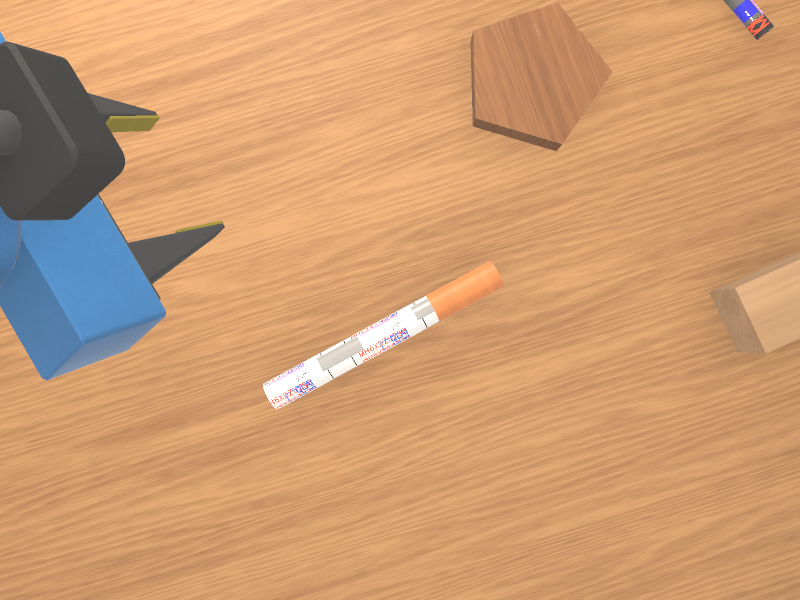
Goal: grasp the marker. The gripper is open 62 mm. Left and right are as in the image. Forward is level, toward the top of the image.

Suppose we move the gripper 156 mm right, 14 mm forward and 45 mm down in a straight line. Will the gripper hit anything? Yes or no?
Yes
